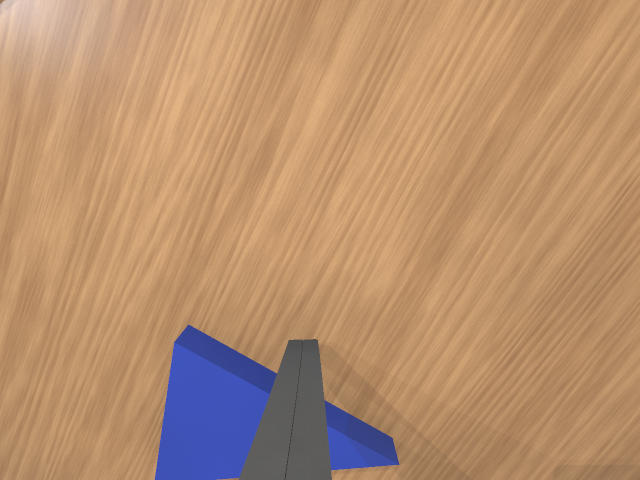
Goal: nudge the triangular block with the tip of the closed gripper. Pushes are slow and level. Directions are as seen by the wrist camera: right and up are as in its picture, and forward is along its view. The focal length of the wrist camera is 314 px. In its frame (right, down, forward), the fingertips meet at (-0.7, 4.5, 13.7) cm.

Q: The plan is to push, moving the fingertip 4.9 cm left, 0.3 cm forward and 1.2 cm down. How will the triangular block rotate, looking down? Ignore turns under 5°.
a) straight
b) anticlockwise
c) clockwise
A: b

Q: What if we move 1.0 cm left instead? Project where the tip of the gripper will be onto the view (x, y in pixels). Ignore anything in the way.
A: (279, 343)
